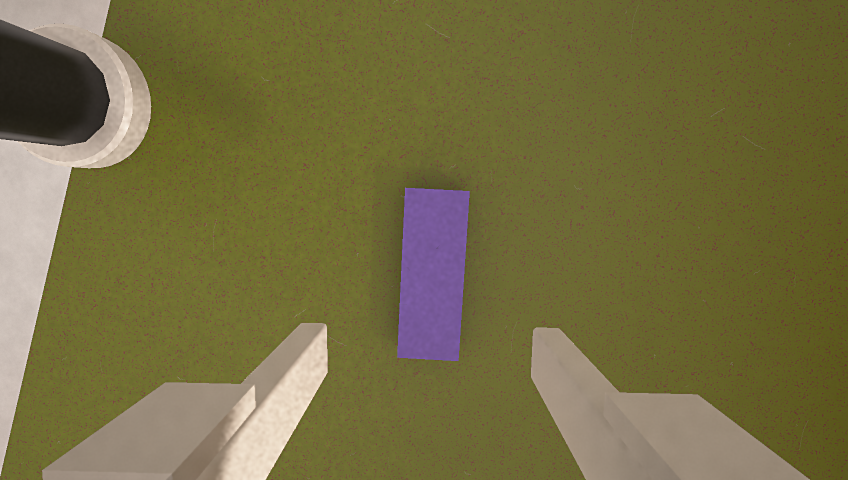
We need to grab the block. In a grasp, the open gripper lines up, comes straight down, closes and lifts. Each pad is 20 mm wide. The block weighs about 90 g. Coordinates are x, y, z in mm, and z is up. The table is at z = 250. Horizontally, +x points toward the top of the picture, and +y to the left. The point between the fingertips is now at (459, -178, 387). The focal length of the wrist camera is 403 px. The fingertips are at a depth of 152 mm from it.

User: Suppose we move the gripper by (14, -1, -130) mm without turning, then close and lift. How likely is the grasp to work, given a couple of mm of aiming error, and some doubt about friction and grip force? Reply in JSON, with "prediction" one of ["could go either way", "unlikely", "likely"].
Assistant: {"prediction": "likely"}

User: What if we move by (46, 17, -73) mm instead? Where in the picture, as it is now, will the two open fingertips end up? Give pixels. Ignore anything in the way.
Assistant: (328, 216) and (469, 218)

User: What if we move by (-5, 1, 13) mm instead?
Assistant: (315, 375) and (536, 380)
